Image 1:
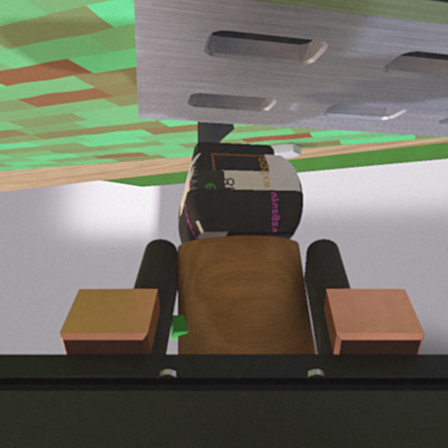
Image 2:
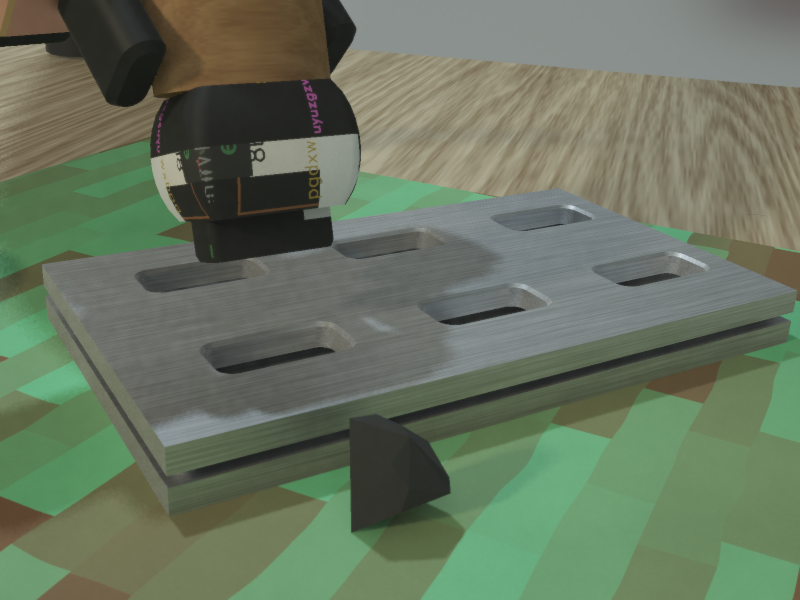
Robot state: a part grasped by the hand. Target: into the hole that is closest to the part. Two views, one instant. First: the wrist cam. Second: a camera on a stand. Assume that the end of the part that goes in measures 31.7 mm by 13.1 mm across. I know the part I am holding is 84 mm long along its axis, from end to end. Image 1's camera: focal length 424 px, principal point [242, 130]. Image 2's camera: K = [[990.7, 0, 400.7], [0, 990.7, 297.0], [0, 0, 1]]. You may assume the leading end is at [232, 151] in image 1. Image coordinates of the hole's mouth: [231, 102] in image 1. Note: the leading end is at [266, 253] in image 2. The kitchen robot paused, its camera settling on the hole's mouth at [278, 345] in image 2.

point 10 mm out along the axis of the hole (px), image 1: [231, 125]
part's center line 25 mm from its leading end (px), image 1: [237, 210]
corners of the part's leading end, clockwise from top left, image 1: [196, 141], [272, 144], [264, 160], [192, 157]
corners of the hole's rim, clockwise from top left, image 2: [198, 346], [328, 320], [357, 345], [223, 374]
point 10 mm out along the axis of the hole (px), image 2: [278, 308]
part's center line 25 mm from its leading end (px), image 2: [253, 148]
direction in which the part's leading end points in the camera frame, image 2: [0.11, 0.99, 0.13]
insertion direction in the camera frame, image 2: [-0.04, 0.92, 0.39]
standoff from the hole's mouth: 22.2 mm
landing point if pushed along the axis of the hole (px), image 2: [267, 337]
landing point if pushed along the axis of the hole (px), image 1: [232, 98]

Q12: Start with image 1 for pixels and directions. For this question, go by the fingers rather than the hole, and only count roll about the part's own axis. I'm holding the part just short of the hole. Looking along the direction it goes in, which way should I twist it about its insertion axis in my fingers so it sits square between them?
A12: Counterclockwise

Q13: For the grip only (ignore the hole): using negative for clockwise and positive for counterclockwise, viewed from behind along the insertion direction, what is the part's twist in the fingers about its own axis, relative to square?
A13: -13°

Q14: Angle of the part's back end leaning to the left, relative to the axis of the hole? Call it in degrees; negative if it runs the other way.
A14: -4

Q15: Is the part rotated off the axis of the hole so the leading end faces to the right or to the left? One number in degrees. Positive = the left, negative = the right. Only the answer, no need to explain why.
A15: 4

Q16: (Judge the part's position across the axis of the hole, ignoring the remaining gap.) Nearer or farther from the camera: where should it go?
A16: farther

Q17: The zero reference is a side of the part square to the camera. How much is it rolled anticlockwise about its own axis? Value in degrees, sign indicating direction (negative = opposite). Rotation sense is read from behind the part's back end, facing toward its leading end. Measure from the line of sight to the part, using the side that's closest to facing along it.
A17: -14

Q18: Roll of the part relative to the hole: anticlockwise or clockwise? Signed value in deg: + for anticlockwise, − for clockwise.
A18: -1

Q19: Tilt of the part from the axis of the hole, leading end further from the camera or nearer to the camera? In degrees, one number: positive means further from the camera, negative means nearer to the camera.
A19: 17

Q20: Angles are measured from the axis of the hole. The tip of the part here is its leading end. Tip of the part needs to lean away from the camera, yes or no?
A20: No

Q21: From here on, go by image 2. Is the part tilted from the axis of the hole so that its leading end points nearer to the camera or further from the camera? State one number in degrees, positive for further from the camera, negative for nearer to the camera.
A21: -17

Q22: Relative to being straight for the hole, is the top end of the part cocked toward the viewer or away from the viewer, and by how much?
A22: Away from the viewer, 17°
